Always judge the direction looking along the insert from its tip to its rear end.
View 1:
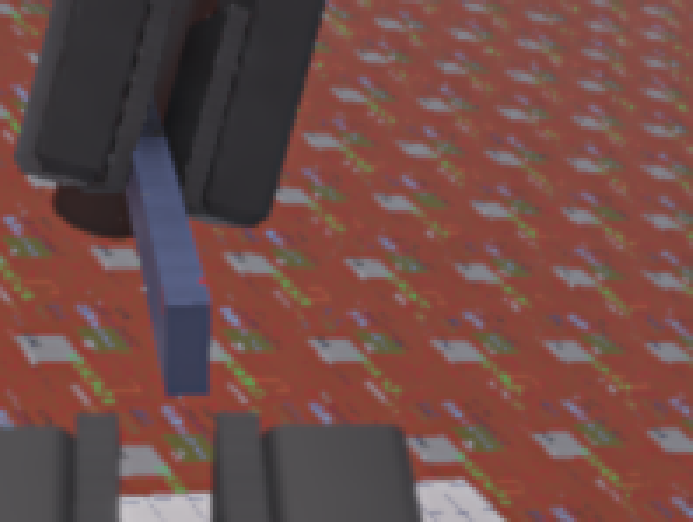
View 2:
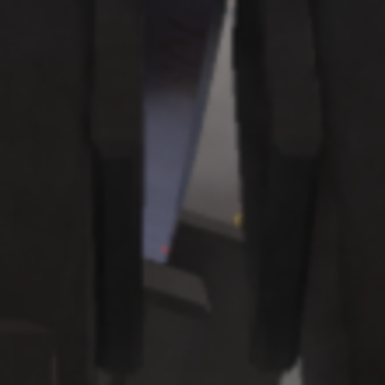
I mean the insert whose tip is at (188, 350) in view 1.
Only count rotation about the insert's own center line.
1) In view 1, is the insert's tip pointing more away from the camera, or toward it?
toward
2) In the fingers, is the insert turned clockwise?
no
